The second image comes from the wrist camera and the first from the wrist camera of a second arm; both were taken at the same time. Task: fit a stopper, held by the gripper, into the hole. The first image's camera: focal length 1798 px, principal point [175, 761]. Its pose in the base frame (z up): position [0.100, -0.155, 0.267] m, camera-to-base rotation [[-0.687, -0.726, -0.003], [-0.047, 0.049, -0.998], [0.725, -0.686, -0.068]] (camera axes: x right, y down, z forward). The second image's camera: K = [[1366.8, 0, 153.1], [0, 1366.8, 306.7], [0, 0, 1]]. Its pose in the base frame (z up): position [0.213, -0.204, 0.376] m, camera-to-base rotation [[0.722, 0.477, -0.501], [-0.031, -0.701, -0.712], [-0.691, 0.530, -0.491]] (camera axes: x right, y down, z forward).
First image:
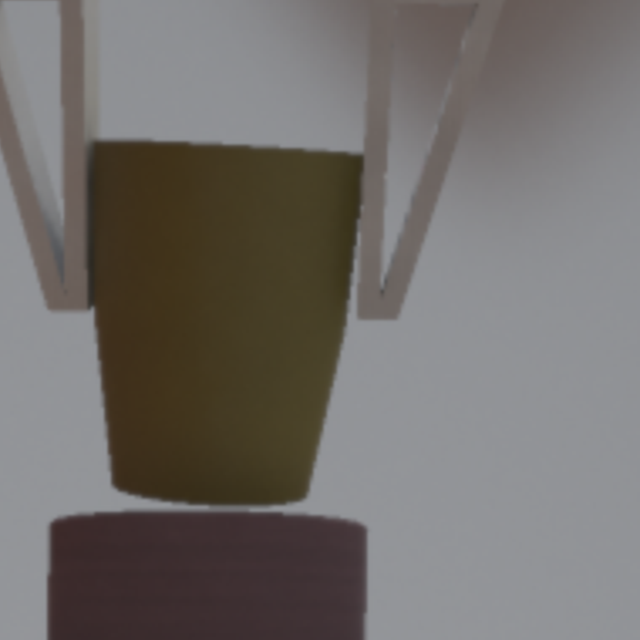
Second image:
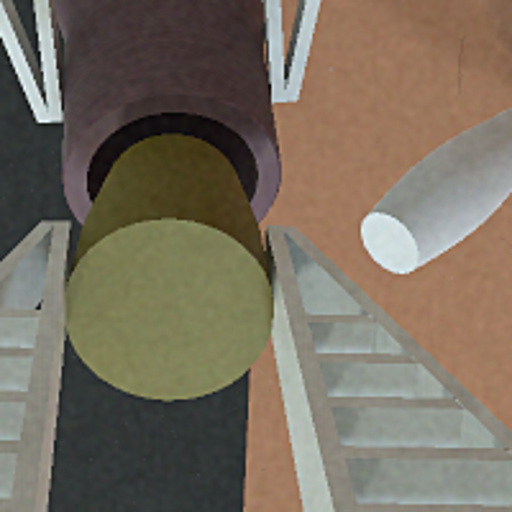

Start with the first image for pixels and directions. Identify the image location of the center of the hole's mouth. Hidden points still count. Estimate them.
[208, 524]
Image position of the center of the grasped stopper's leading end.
[209, 489]
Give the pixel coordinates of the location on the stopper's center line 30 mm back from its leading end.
[229, 154]
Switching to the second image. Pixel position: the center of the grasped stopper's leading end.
[172, 197]
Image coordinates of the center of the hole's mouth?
[172, 181]
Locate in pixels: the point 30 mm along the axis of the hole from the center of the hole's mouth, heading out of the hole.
[183, 341]
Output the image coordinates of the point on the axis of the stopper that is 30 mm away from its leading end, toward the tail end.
[168, 310]
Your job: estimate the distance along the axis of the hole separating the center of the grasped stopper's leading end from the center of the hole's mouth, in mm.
3 mm
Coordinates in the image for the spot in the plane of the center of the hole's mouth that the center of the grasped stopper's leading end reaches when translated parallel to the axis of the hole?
[171, 181]
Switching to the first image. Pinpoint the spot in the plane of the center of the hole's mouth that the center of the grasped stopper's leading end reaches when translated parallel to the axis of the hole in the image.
[209, 524]
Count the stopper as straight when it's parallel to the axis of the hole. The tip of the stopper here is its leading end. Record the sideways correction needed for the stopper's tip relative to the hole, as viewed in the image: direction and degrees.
Right, 2°
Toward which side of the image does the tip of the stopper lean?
Left
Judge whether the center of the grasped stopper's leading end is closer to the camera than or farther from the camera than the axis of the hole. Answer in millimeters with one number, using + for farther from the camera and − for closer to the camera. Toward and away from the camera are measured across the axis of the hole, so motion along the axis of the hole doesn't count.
0
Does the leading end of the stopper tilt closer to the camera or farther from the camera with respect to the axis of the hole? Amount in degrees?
Farther, 15°
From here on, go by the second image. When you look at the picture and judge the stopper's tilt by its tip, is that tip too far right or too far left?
The tip is too far right.
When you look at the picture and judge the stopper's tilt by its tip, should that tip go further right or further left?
The tip should go further left.
